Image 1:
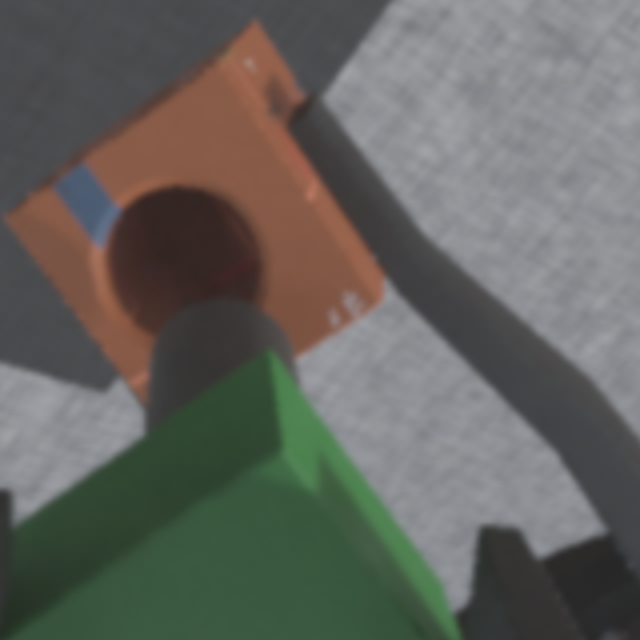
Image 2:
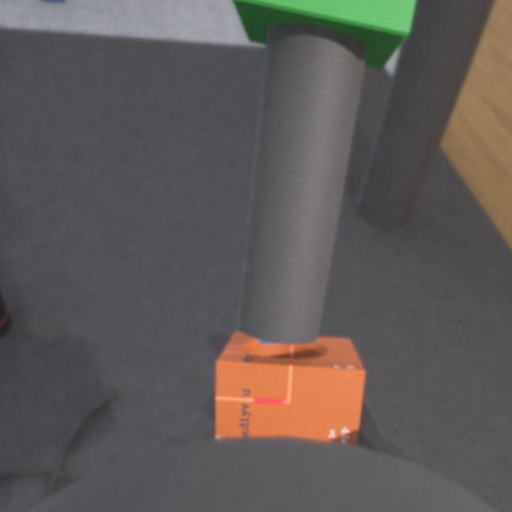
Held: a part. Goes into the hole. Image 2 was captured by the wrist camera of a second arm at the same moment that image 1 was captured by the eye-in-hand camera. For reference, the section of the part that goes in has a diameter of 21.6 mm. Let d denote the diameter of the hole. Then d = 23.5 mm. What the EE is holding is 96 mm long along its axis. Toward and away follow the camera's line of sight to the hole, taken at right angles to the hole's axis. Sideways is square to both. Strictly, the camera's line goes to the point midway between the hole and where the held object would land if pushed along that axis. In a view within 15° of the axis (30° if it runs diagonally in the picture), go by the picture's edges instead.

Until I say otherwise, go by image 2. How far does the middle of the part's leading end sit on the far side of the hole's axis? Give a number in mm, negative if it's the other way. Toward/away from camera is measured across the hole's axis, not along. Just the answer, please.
-14.6
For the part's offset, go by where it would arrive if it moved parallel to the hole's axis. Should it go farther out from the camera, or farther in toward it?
Farther out from the camera, 14.6 mm.
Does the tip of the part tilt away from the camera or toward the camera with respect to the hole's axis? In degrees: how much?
5 deg away
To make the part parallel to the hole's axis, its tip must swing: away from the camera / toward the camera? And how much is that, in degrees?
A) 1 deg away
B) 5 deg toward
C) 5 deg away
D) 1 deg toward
B
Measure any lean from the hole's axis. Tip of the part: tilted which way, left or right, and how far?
5° to the left
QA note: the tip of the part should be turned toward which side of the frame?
Right
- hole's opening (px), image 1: (180, 268)
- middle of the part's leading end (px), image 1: (222, 371)
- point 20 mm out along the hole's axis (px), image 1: (161, 302)
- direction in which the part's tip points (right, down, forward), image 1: [-0.07, -0.44, 0.90]
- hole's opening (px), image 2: (284, 347)
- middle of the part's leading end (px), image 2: (277, 331)
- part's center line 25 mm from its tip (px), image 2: (291, 233)
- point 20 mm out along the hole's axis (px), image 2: (288, 279)
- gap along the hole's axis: 7.7 mm
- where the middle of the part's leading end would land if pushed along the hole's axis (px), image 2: (276, 359)
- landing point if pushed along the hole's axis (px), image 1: (228, 356)
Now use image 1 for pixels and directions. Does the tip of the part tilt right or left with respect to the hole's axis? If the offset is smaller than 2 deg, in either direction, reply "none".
left
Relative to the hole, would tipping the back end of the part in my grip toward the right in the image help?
No
